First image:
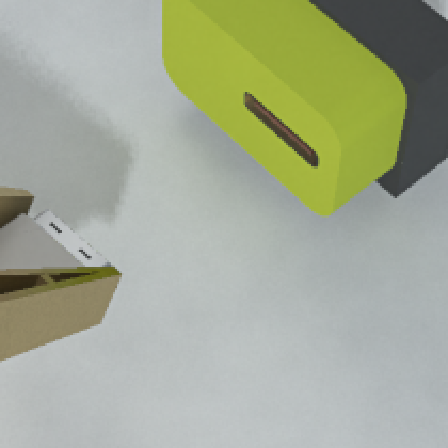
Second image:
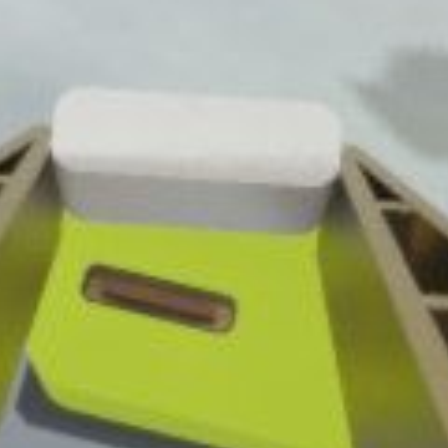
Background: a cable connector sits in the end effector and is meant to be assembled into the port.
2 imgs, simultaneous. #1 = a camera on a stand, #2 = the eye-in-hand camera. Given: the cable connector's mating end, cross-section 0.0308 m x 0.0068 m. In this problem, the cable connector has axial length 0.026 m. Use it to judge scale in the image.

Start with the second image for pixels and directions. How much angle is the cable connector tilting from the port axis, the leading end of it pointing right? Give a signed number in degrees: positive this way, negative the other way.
0.0

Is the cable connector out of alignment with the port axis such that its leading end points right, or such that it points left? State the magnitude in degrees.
0.0°

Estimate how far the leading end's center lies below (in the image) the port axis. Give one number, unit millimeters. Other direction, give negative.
6

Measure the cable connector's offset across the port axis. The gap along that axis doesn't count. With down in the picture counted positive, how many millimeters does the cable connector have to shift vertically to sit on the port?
-6 mm

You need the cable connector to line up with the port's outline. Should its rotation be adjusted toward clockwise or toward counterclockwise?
It should be adjusted toward clockwise.

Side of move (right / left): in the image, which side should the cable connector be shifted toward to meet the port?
Left

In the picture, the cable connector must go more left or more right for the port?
More left

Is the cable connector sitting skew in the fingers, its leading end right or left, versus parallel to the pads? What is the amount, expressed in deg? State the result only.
0.0°
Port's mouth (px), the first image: (280, 129)
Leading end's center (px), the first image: (80, 242)
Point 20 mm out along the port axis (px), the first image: (232, 165)
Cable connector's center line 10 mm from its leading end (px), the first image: (52, 262)
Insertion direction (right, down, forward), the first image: [0.76, -0.51, 0.40]
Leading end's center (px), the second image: (191, 206)
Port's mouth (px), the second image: (158, 298)
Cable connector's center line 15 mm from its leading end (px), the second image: (193, 168)
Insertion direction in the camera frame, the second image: [0.01, 0.29, 0.96]
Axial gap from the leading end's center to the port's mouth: 73 mm
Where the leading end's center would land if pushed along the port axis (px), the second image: (182, 326)
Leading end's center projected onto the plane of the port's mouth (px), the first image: (267, 107)
